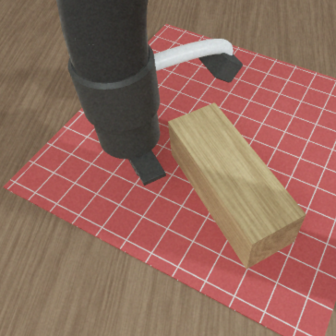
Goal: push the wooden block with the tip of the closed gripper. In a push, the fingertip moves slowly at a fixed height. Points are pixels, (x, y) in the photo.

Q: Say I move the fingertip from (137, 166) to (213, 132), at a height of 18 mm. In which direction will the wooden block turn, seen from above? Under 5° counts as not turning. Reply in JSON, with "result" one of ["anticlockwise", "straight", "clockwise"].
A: {"result": "clockwise"}
